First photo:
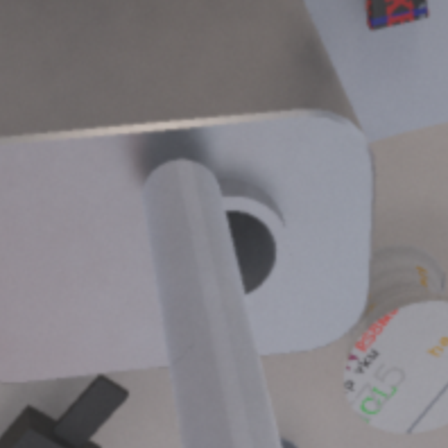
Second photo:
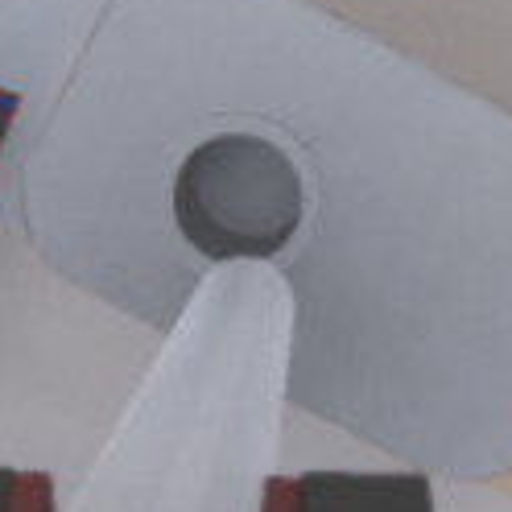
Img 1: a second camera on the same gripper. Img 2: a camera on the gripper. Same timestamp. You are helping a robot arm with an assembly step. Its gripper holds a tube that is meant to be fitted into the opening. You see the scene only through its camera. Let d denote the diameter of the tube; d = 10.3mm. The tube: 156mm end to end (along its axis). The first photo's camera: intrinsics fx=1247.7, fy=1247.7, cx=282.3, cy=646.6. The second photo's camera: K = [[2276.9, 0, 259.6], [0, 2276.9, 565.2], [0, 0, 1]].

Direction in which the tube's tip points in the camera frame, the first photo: [-0.16, -0.75, 0.64]
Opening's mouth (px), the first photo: (228, 255)
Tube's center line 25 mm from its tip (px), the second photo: (235, 333)
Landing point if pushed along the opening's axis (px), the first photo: (180, 195)
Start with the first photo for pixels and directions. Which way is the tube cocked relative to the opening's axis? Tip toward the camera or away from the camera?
Toward
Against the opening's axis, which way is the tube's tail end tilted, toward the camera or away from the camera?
Away
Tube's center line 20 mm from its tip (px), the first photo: (198, 283)
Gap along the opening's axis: 0.0003 m
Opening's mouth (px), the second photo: (237, 199)
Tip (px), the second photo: (244, 306)
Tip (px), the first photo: (181, 197)
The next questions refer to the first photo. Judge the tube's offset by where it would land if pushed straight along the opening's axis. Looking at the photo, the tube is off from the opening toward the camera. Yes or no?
Yes
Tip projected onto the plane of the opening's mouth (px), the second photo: (244, 306)
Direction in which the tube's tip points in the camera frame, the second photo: [0.03, -0.21, 0.98]
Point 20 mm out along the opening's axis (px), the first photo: (249, 338)
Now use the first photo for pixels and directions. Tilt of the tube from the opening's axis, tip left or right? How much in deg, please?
0.8 deg right
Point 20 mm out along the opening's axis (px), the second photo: (224, 216)
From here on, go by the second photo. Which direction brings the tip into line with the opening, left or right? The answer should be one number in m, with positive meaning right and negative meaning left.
-0.0008
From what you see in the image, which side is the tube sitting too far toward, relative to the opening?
The right
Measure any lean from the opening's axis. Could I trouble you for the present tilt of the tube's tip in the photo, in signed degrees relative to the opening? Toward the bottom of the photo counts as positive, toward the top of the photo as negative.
+1.6°
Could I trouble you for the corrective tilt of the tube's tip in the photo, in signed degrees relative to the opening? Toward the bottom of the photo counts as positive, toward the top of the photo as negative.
-1.6°
